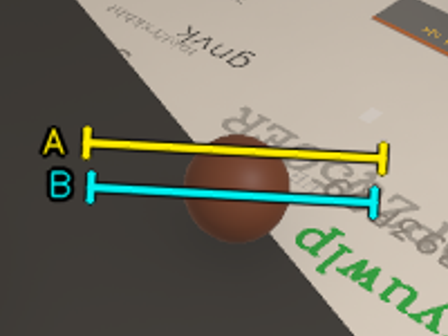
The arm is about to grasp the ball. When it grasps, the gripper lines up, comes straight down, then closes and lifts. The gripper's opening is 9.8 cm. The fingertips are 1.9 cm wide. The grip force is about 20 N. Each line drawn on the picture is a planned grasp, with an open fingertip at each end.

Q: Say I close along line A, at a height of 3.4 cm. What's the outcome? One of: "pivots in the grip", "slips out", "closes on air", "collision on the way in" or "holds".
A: slips out
